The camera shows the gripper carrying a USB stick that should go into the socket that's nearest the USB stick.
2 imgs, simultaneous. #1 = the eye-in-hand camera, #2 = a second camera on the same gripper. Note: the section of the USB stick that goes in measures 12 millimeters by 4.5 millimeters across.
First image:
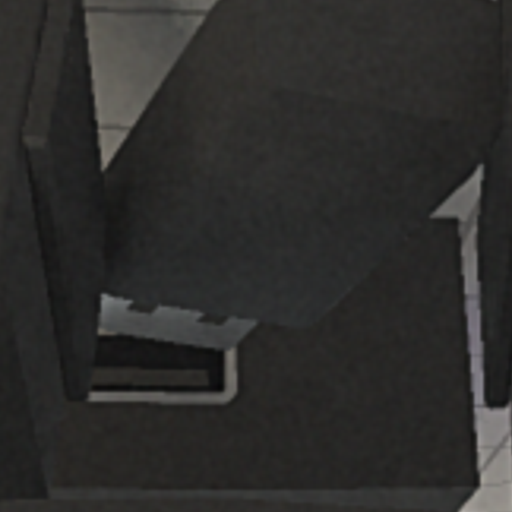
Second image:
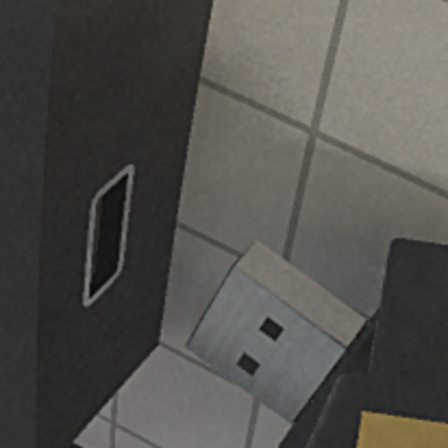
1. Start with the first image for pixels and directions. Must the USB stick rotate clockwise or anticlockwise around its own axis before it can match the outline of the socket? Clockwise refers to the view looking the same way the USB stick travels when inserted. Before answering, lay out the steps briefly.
Across its tip, its midline runs from [77, 298] to [232, 324]
Matched to the socket, that would run from [77, 303] to [232, 319]
So it's rolled about 3° clockwise
So: Anticlockwise
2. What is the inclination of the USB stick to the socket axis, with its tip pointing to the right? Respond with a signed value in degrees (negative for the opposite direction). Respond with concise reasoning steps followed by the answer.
Tip at [155, 311]
30 mm back along its center line: [302, 139]
If it were straight, that would be at [184, 139]
The difference has a component of 117.1 px to the right
At about 16.77 px/mm, that's 117.1 / 16.77 = 7.0 mm
Its back end leans asin(7.0 / 30) = 13° that way, so its tip points to the left
So: -13
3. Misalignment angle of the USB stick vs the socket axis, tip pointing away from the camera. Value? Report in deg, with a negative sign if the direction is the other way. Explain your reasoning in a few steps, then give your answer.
Tip at [155, 311]
30 mm back along its center line: [302, 139]
If it were straight, that would be at [184, 139]
The difference has a component of 26.4 px further from the camera
At about 15.04 px/mm, that's 26.4 / 15.04 = 1.8 mm
Its back end leans asin(1.8 / 30) = 3° that way, so its tip points nearer to the camera
So: -3
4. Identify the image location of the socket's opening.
[148, 363]
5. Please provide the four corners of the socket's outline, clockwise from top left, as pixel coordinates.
[70, 332], [225, 335], [226, 393], [70, 391]
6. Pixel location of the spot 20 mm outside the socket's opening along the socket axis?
[163, 273]
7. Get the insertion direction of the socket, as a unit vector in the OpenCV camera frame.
[-0.15, 0.53, 0.84]
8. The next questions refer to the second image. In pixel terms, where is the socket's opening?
[107, 236]
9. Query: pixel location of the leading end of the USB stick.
[218, 293]
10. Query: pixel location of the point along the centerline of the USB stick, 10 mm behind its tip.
[311, 361]
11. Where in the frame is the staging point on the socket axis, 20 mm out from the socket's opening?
[299, 337]
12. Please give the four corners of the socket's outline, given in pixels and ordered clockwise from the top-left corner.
[96, 199], [128, 170], [117, 270], [87, 300]
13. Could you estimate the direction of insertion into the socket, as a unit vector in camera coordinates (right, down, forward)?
[-0.89, -0.45, 0.06]
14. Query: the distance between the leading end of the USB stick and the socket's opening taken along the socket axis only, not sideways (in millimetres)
11.8
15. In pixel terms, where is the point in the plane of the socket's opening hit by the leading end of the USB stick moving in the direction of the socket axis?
[108, 235]
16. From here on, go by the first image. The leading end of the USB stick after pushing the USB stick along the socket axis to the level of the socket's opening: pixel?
[147, 361]
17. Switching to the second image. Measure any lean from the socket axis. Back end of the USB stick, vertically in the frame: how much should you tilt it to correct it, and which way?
8°, up
